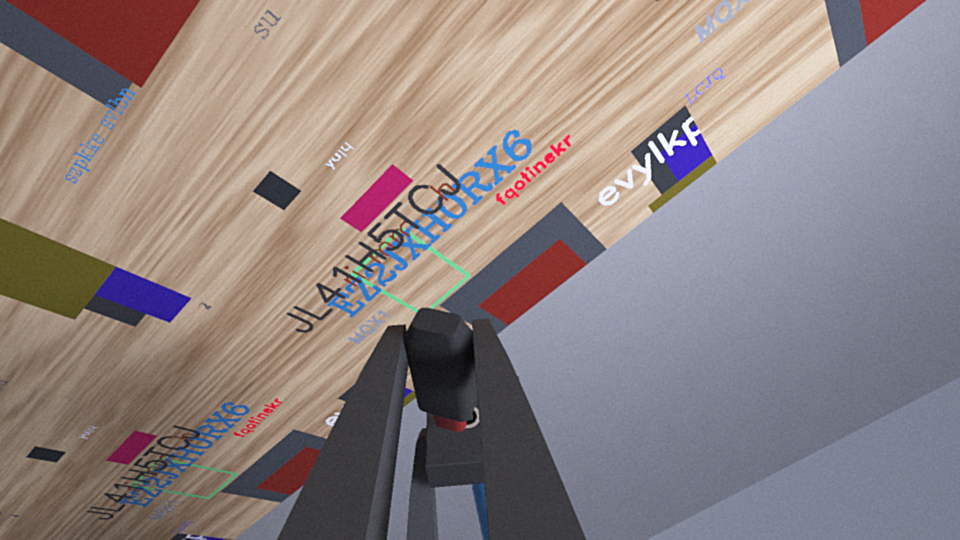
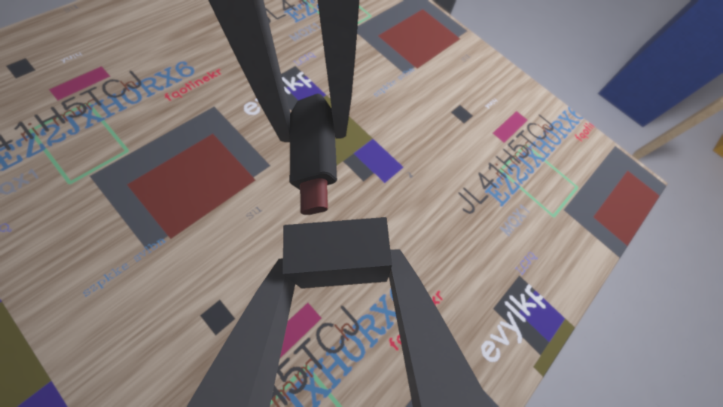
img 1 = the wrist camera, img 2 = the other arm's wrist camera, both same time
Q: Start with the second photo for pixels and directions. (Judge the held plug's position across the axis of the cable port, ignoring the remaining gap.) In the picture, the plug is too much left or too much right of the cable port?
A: Too much left

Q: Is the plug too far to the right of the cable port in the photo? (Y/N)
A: N

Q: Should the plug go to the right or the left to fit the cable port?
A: It should go to the right.

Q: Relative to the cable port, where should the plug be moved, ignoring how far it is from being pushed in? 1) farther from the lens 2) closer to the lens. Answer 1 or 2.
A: 1
